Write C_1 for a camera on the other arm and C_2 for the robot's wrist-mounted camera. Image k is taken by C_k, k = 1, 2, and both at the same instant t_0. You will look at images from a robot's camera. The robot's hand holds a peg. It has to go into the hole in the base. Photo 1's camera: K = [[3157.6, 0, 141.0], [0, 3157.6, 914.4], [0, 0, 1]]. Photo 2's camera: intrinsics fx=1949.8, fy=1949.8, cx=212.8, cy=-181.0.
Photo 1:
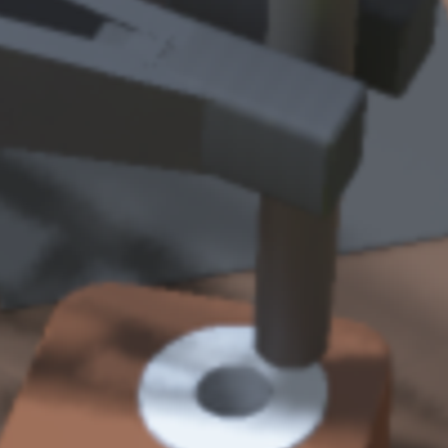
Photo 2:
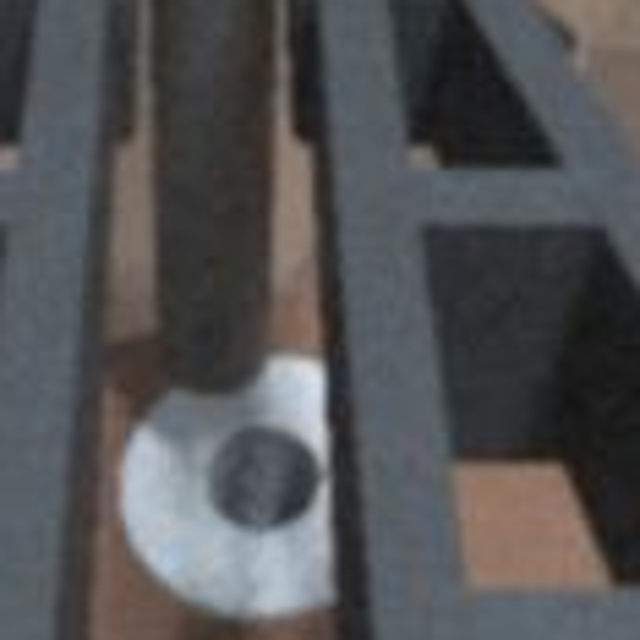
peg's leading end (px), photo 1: x=290, y=339
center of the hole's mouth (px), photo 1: x=233, y=391
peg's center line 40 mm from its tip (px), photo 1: x=309, y=73
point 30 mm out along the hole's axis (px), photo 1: x=228, y=175
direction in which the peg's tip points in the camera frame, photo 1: [0.00, 0.48, 0.88]
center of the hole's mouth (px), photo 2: x=263, y=477
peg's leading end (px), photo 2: x=213, y=351
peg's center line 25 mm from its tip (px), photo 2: x=213, y=84
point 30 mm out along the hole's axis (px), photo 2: x=219, y=205
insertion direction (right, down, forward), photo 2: [0.11, 0.77, 0.63]
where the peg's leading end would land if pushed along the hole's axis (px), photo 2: x=224, y=412
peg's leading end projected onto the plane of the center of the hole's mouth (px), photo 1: x=290, y=390
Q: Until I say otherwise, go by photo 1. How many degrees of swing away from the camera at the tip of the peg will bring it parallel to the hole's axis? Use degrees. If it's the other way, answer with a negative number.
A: -8
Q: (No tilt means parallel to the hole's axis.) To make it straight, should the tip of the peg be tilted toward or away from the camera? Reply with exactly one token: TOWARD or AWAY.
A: TOWARD
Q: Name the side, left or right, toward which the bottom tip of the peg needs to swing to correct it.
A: right
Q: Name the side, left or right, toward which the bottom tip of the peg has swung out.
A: left
